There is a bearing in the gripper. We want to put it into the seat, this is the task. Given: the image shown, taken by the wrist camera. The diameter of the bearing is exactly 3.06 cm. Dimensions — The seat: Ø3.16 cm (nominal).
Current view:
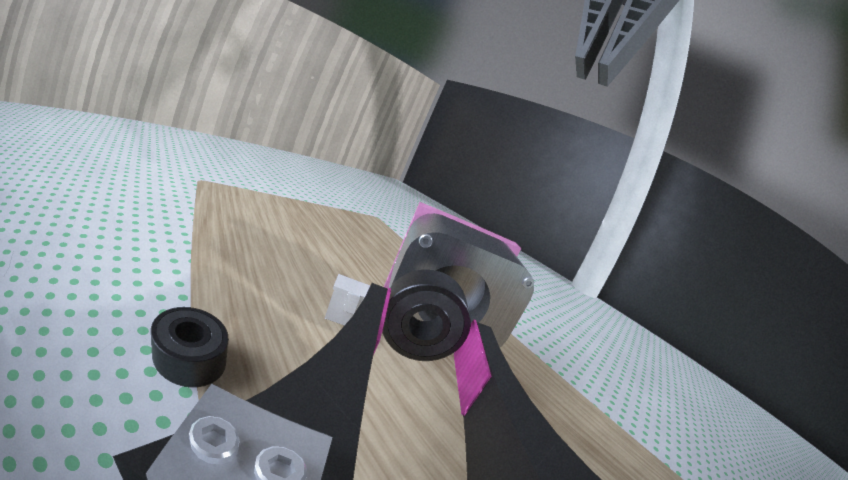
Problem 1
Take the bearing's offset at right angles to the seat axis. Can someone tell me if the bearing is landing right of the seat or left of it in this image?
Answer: It's landing left of it.
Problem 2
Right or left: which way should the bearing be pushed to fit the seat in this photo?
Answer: It should be pushed to the right.
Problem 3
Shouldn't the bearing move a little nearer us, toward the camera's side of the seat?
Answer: No
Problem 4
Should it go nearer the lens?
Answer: No
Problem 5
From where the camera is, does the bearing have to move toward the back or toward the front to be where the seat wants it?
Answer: back
